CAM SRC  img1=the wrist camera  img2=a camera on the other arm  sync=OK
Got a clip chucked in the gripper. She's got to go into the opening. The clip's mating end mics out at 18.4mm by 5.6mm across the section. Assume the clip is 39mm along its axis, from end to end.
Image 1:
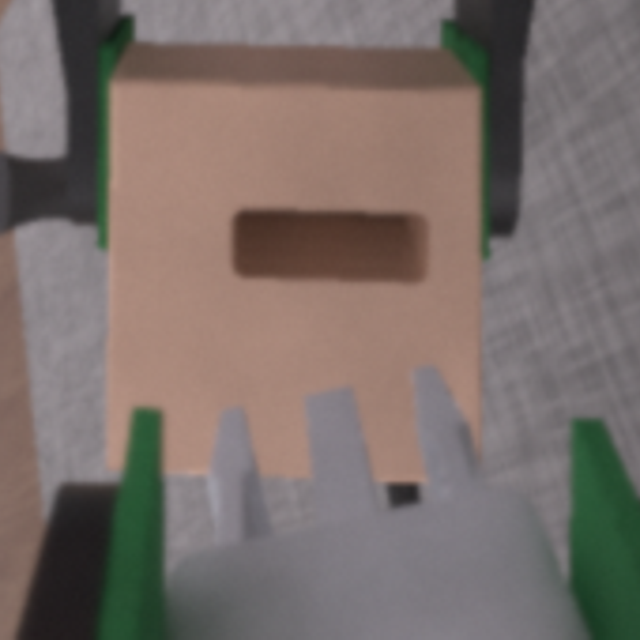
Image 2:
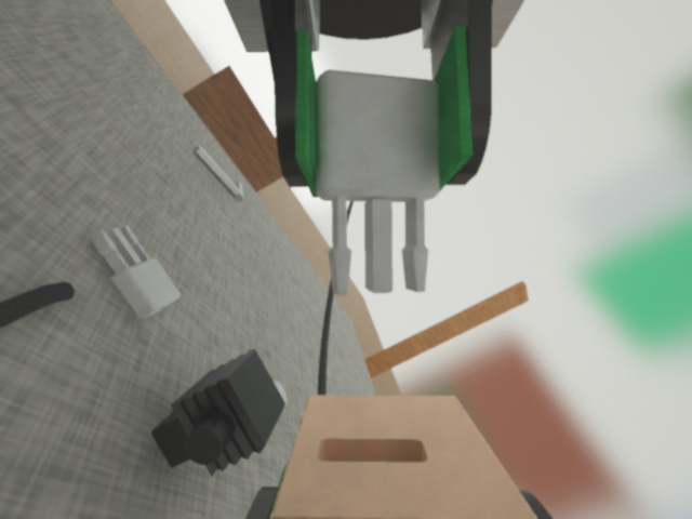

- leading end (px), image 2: x=378, y=291

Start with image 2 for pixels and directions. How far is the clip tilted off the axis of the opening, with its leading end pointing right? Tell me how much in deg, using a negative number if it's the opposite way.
0
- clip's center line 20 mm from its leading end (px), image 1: x=364, y=613
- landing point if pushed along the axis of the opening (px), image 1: x=314, y=268
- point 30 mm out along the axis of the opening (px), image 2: x=370, y=288
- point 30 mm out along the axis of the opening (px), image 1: x=358, y=401

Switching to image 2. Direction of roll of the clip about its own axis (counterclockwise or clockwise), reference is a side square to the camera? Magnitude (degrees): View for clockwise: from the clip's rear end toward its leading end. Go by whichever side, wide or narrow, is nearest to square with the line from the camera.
counterclockwise, 18 degrees
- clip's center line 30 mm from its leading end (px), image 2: x=376, y=130
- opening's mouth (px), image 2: x=371, y=449
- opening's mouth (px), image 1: x=330, y=245
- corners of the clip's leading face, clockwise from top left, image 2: x=332, y=291, x=413, y=288, x=425, y=291, x=338, y=295

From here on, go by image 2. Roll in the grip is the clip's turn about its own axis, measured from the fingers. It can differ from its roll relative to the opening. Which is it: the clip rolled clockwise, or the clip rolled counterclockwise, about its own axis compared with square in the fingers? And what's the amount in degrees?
counterclockwise, 13 degrees
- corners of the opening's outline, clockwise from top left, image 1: x=231, y=208, x=429, y=213, x=429, y=284, x=231, y=278
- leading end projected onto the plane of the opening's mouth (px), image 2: x=379, y=442

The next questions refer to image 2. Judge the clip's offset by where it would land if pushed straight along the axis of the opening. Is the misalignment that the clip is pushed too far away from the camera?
Yes

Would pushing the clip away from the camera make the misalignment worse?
Yes

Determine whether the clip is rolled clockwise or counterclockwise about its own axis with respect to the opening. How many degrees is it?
counterclockwise, 14 degrees
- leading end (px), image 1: x=336, y=424
